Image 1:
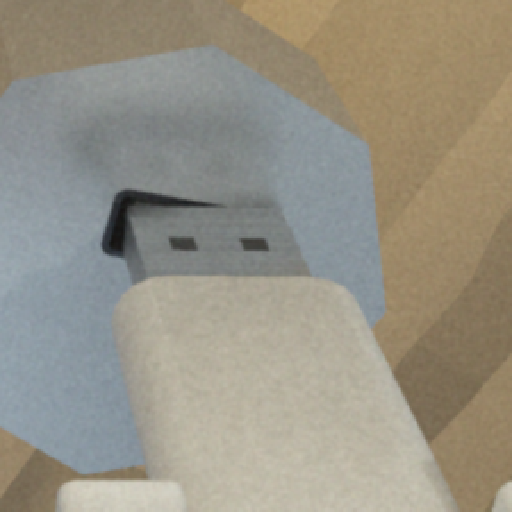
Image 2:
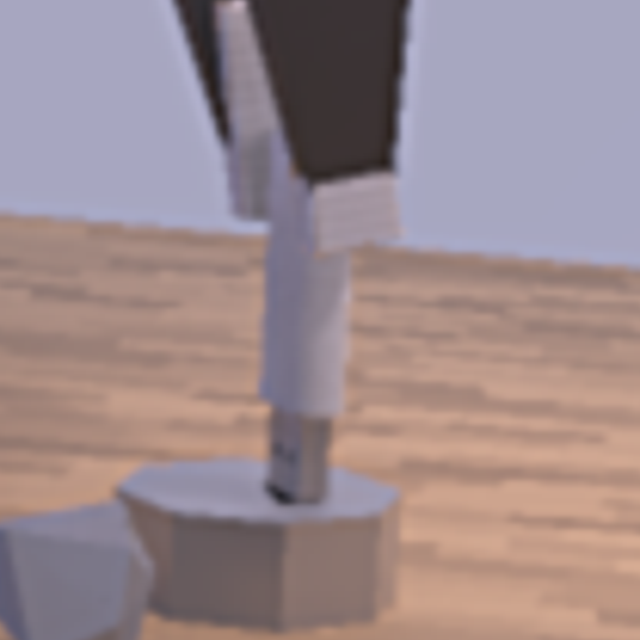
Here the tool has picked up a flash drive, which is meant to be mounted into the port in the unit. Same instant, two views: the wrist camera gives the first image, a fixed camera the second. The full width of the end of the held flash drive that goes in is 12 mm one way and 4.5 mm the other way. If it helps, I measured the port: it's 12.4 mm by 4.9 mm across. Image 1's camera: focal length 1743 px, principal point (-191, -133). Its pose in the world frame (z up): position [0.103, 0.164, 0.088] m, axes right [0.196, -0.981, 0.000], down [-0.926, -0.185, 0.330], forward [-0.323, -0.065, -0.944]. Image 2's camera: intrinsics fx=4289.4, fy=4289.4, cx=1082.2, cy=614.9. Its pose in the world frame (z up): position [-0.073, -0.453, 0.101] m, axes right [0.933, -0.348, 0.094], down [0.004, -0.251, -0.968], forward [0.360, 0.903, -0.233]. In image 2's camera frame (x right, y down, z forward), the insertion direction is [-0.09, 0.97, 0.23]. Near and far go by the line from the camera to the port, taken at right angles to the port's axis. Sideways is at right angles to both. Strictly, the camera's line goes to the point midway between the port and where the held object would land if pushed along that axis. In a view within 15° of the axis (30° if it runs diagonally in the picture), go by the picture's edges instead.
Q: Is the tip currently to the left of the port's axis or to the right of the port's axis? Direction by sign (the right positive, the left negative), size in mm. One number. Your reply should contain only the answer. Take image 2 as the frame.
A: 0.8
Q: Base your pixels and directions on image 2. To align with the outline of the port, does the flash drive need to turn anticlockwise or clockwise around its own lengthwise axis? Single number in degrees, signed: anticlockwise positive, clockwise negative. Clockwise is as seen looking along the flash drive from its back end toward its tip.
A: -11
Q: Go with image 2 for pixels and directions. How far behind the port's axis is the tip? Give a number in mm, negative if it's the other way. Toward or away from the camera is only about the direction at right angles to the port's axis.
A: -0.4
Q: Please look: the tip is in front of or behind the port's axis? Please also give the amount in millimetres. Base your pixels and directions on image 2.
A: In front, 0.4 mm
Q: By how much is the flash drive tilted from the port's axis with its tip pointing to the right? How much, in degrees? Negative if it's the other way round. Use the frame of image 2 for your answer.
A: 0
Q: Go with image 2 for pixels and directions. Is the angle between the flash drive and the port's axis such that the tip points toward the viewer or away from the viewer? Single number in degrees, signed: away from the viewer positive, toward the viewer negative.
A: -1
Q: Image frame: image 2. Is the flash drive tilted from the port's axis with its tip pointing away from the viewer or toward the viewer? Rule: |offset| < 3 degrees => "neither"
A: neither
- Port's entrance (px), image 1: (191, 235)
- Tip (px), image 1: (201, 230)
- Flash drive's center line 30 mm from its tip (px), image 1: (295, 485)
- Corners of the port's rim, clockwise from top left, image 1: (122, 194), (276, 222), (259, 275), (107, 248)
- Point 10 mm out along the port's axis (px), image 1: (220, 308)
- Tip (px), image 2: (296, 493)
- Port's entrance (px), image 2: (290, 494)
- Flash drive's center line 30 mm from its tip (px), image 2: (307, 277)
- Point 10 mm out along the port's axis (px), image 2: (294, 423)
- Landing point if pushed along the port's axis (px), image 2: (296, 495)
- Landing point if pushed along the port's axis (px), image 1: (201, 228)
